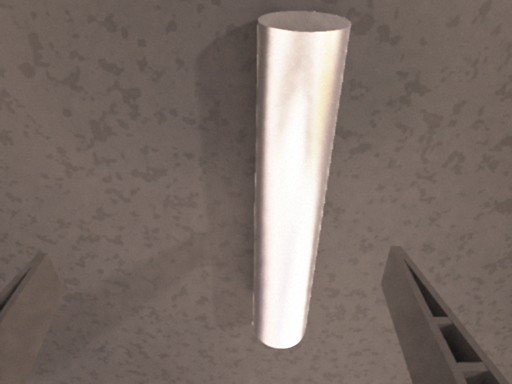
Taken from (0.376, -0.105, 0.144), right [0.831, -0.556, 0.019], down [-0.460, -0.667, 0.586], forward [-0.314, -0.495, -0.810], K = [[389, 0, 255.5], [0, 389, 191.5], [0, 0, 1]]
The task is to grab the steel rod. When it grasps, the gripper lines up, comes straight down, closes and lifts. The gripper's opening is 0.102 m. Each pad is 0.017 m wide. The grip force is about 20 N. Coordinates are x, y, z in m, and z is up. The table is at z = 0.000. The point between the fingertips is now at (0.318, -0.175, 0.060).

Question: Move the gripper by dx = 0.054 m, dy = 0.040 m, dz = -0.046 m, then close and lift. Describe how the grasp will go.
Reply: It swings in the fingers, since they grip too far from its center of mass.

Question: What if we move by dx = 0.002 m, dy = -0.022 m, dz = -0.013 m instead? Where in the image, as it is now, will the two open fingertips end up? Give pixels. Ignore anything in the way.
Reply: (123, 276) and (403, 270)

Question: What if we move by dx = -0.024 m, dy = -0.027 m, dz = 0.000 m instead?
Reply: (73, 341) and (353, 335)
